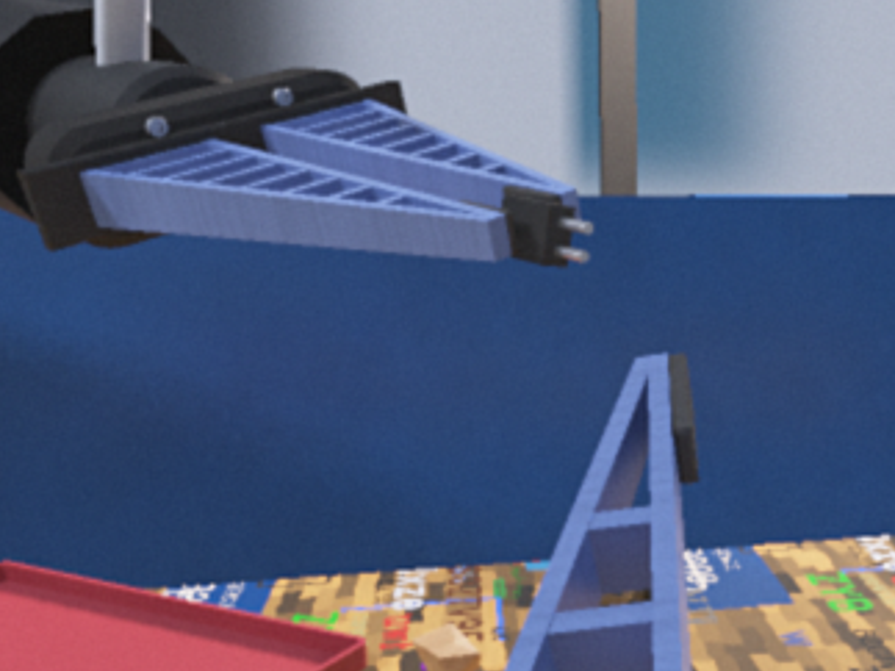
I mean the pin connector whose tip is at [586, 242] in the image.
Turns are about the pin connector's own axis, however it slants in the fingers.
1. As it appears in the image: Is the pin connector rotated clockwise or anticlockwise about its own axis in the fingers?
Clockwise

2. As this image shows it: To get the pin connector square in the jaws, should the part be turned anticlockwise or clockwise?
Anticlockwise

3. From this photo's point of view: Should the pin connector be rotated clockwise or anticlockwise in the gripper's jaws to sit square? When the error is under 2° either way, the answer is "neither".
Anticlockwise

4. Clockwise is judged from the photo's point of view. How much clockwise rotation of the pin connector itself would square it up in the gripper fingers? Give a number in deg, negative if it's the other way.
-22.2
